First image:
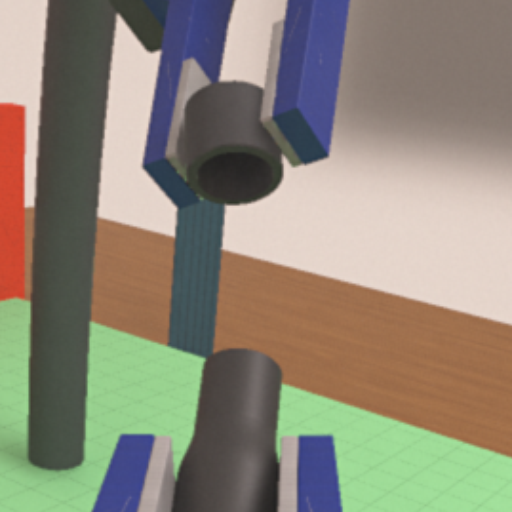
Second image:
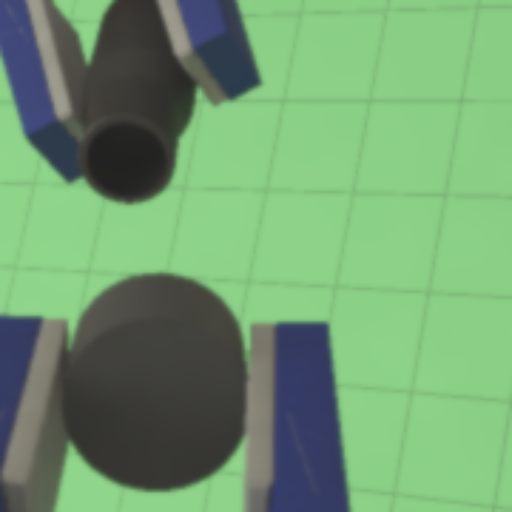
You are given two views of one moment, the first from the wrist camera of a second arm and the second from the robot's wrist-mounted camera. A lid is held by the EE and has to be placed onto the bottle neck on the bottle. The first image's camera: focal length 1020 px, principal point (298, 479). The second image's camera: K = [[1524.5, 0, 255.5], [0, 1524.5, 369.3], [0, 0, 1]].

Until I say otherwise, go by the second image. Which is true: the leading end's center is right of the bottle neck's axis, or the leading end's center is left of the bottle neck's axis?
Right
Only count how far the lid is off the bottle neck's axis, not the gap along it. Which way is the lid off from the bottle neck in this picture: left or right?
right
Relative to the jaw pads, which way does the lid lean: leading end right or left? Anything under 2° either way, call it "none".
Left
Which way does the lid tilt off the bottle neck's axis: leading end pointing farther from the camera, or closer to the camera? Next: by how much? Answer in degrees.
12° farther
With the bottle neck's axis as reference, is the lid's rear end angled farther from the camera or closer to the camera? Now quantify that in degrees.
12° closer
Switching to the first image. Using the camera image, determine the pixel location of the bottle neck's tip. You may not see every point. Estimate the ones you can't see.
(242, 371)
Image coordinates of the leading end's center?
(235, 176)
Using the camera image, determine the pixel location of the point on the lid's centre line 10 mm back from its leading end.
(232, 132)
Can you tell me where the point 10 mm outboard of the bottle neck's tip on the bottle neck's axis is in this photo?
(248, 320)
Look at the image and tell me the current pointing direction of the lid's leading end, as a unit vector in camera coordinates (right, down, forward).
[0.07, 0.94, -0.35]
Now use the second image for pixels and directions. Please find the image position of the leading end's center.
(158, 354)
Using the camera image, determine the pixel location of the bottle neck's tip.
(126, 160)
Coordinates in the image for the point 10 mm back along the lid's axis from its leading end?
(157, 390)
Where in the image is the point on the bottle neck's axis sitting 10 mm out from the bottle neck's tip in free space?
(119, 195)
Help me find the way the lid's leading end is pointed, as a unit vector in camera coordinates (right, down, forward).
[-0.04, -0.36, 0.93]
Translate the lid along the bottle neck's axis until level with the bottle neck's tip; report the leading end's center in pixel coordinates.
(182, 165)
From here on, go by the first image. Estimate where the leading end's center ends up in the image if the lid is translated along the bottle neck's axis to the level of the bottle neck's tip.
(207, 382)
